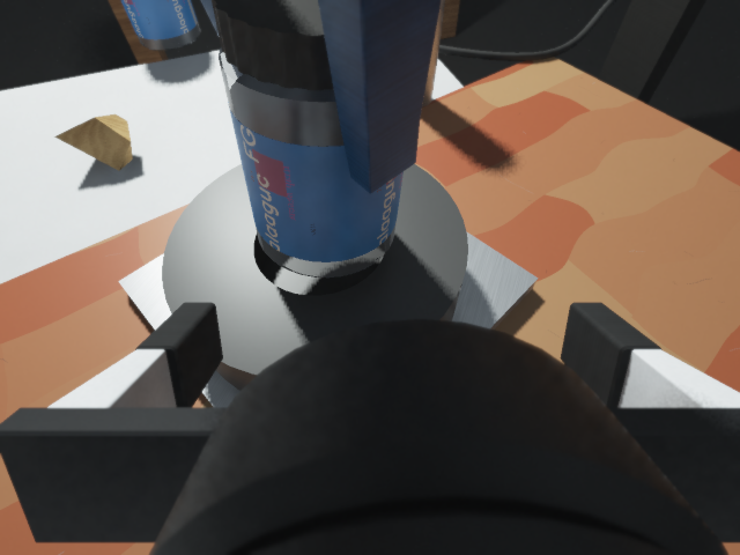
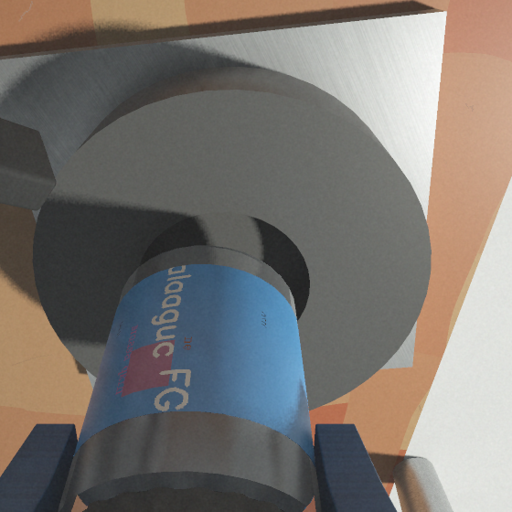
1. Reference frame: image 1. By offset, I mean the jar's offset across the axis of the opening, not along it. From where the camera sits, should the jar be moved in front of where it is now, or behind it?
behind
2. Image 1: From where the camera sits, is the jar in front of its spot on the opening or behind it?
in front
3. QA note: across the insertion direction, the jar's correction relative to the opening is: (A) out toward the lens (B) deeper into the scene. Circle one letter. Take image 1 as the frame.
B
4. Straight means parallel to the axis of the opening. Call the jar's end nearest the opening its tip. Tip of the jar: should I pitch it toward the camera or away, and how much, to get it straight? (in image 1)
Away, 3°
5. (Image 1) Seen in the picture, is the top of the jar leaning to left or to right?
right
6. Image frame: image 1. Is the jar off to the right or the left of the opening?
It's off to the right.
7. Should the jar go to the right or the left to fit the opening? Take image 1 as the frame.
It should go to the left.
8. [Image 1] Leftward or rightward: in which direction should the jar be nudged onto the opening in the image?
Leftward
